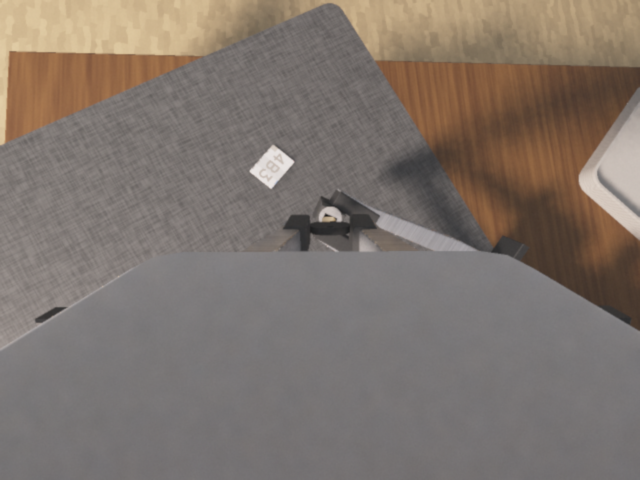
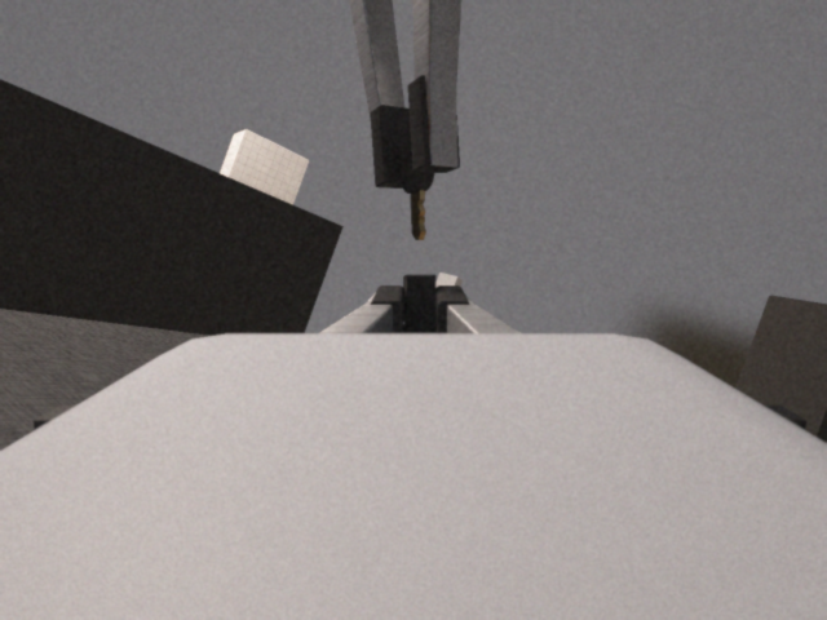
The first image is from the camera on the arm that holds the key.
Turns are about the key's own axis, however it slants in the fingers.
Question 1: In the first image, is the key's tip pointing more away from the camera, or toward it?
Away
